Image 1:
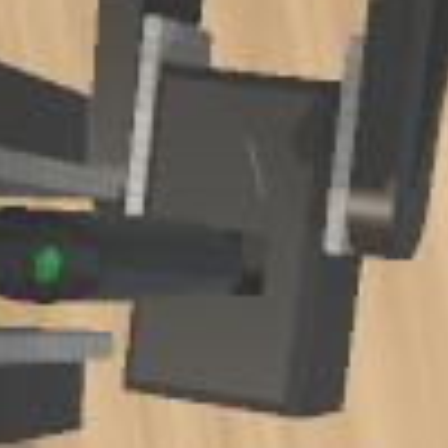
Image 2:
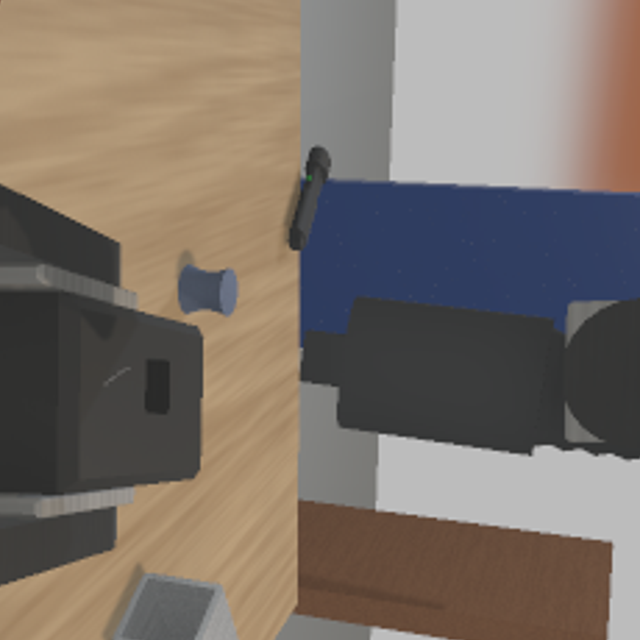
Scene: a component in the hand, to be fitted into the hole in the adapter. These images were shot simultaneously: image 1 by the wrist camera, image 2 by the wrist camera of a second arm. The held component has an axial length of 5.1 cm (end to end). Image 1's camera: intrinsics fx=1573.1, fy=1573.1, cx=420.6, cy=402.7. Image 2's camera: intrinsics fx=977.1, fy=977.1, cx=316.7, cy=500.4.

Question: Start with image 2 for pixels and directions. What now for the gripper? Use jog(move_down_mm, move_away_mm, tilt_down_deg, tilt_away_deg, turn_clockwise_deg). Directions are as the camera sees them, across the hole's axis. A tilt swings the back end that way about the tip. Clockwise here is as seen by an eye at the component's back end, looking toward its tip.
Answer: jog(3.8, 0.1, -6, -2, 1)
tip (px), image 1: [198, 258]
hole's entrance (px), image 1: [236, 262]
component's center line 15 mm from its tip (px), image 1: [110, 256]
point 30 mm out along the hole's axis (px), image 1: [109, 252]
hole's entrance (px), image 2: [157, 386]
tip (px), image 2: [308, 356]
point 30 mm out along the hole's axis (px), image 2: [397, 392]
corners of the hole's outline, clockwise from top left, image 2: [146, 356], [170, 360], [169, 414], [144, 413]
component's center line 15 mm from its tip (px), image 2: [434, 373]
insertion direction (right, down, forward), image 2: [-0.96, -0.05, 0.28]
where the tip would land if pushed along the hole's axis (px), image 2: [157, 354]
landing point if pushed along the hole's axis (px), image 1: [270, 264]
